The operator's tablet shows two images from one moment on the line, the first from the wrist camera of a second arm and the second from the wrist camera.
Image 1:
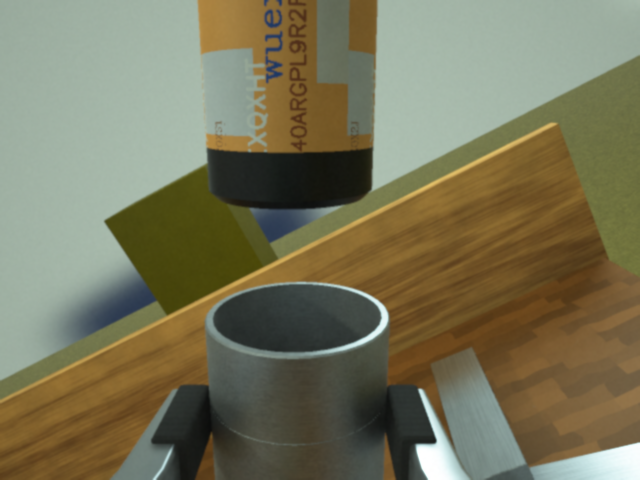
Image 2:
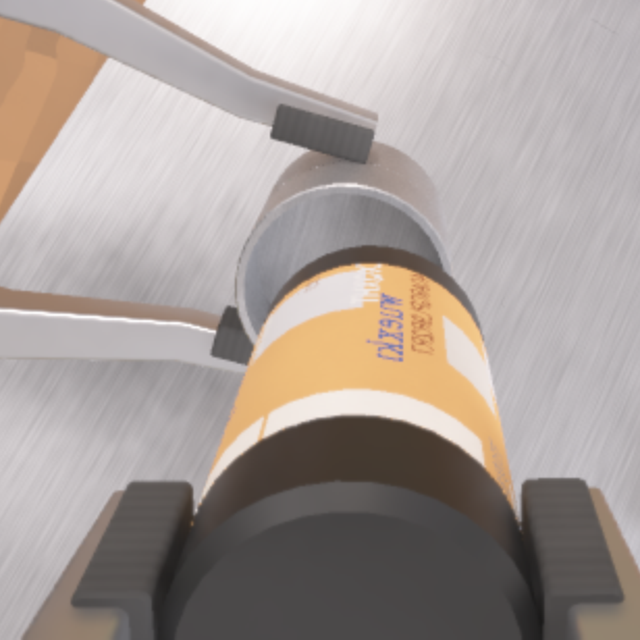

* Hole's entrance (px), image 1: (297, 312)
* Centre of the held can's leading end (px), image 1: (291, 195)
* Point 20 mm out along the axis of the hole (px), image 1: (296, 233)
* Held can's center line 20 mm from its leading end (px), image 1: (290, 109)
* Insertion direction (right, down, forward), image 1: [0.00, 0.97, 0.26]
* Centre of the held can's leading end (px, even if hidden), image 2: (372, 348)
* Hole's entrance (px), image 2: (345, 291)
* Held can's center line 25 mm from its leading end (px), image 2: (367, 414)
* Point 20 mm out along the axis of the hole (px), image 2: (339, 329)
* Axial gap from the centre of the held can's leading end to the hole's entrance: 28 mm
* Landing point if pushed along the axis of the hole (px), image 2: (376, 292)
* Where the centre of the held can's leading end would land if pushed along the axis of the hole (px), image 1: (293, 303)
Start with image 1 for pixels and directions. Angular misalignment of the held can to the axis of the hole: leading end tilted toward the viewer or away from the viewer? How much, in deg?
0.1° away
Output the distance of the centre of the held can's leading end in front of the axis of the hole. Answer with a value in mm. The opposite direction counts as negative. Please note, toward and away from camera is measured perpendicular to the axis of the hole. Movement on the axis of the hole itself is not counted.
-6
